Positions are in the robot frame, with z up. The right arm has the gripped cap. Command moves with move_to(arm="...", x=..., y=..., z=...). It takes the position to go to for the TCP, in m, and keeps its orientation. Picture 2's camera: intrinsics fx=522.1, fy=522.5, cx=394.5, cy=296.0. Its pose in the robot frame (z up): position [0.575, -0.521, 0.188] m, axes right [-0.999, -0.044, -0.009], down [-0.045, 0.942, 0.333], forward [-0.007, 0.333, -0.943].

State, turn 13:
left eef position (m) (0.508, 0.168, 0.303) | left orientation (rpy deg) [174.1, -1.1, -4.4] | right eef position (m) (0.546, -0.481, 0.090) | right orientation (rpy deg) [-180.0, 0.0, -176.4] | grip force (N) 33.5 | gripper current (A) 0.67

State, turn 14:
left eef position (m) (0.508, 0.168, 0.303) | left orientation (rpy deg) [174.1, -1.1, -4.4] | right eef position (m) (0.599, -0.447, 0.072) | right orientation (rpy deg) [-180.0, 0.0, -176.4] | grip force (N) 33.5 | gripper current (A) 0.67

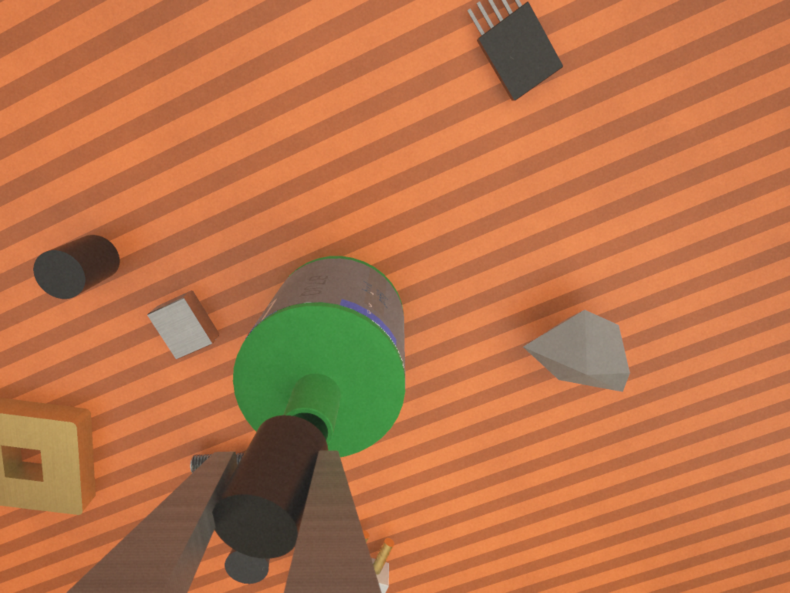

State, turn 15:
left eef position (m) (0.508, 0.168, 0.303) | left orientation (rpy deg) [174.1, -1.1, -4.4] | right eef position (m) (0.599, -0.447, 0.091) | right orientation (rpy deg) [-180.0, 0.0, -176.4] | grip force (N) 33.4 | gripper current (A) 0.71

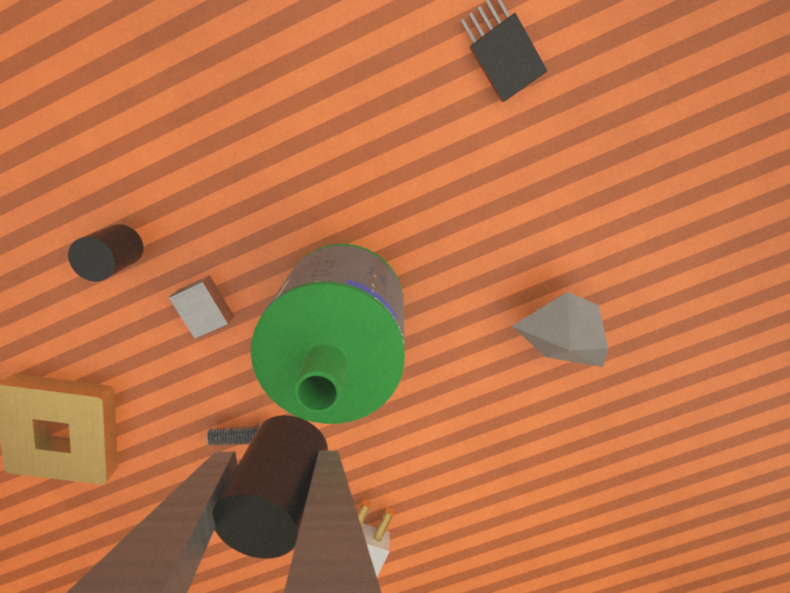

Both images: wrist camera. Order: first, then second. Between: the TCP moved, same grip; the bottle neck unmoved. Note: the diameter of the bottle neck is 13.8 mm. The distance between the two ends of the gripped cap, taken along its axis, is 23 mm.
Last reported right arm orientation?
[-180.0, 0.0, -176.4]
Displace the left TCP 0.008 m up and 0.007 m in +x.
move_to(arm="left", x=0.515, y=0.168, z=0.311)
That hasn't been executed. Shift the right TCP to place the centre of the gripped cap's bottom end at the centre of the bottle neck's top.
move_to(arm="right", x=0.598, y=-0.443, z=0.061)
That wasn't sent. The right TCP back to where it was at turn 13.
move_to(arm="right", x=0.546, y=-0.481, z=0.090)
